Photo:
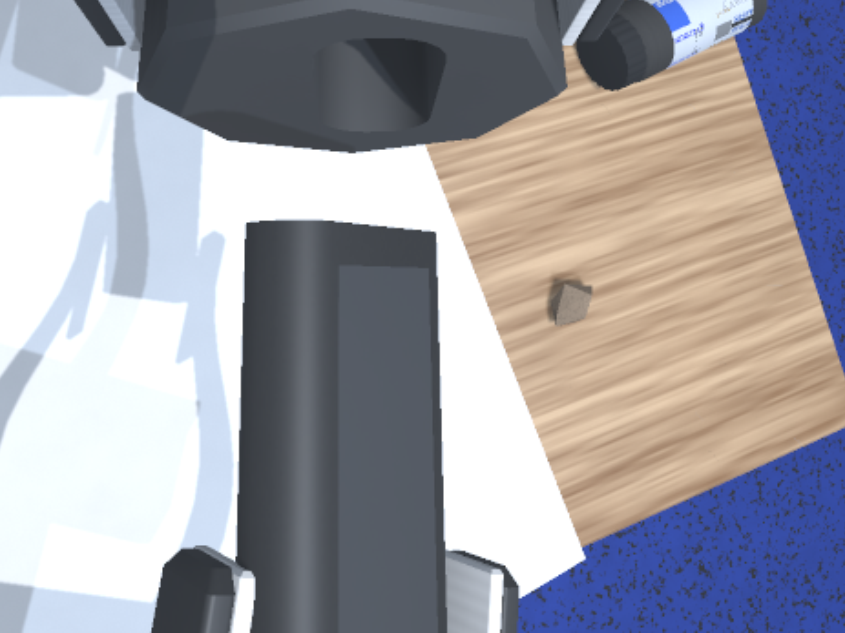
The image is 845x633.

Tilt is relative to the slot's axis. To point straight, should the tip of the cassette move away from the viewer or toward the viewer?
away

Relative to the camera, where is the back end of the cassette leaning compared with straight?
Away from the camera

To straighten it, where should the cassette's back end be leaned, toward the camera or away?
It should be leaned toward the camera.

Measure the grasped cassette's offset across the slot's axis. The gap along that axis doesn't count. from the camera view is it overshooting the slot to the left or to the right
to the left
